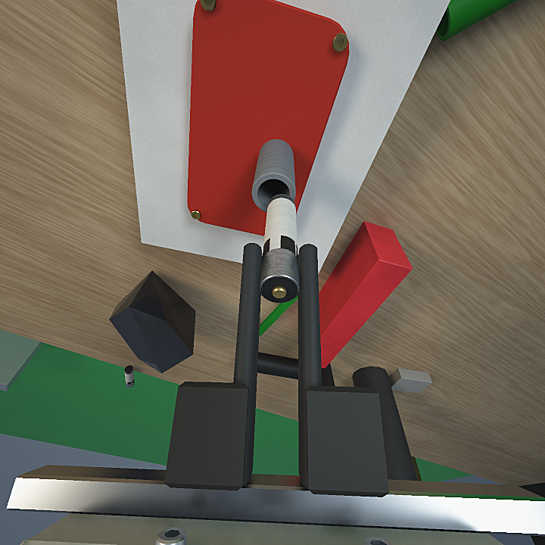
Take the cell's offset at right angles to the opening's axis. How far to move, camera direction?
3 mm toward the camera.
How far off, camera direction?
3 mm too far from the camera.
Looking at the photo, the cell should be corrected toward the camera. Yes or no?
Yes
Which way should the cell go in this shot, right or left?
It should go left.
